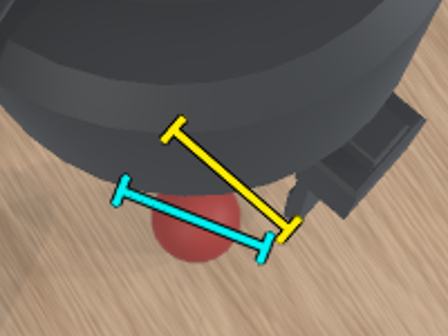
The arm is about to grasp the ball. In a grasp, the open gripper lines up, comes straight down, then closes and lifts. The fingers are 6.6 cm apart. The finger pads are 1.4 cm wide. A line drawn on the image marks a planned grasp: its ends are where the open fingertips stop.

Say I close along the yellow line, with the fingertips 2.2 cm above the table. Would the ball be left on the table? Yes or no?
Yes
